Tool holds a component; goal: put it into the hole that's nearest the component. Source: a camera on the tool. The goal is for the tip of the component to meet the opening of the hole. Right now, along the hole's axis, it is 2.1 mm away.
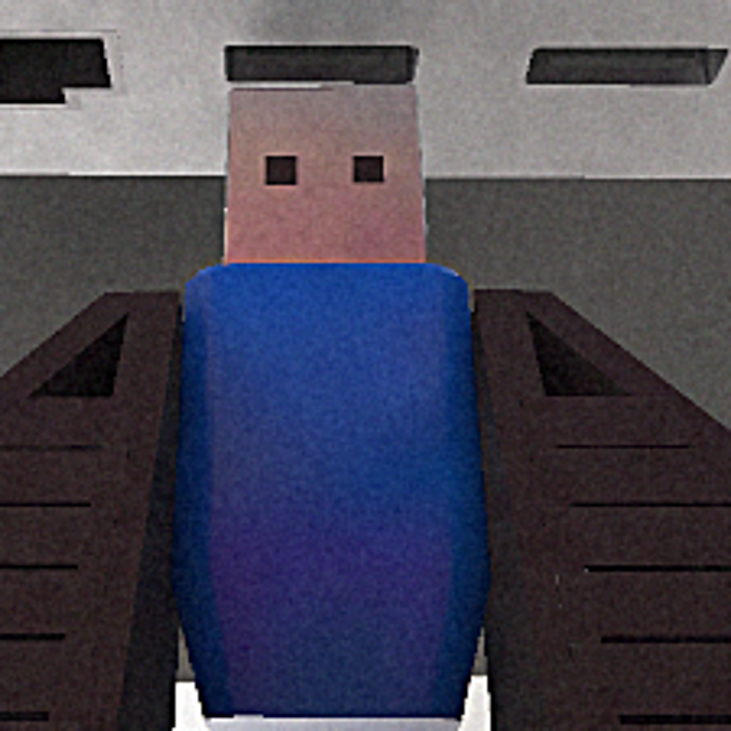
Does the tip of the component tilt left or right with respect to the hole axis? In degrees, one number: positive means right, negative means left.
0

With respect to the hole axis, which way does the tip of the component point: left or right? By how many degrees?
0°

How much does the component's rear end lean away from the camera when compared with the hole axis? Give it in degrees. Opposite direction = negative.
0

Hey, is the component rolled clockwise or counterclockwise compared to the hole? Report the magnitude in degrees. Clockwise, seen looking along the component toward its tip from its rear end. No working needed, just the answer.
2° counterclockwise

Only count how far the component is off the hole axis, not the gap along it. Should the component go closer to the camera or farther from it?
Closer

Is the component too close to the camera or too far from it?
Too far

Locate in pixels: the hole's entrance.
[320, 64]

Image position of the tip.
[323, 101]

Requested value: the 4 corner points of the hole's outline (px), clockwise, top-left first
[223, 45], [419, 46], [414, 84], [225, 82]

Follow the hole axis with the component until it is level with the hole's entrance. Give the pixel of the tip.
[323, 72]

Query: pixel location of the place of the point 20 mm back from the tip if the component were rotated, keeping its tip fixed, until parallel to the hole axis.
[328, 433]

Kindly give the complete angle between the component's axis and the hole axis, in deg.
0
